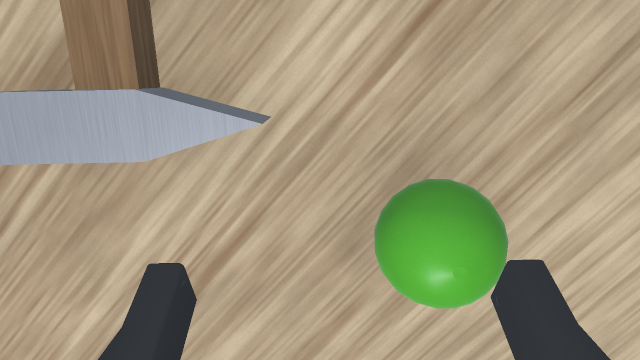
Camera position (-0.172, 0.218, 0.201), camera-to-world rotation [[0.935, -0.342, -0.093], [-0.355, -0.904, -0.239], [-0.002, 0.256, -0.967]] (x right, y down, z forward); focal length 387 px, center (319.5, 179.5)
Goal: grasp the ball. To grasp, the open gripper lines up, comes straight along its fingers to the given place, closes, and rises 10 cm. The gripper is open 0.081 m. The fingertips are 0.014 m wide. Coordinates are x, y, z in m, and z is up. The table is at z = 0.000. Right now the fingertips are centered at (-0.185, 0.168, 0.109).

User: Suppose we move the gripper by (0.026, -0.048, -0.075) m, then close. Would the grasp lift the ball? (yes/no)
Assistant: yes
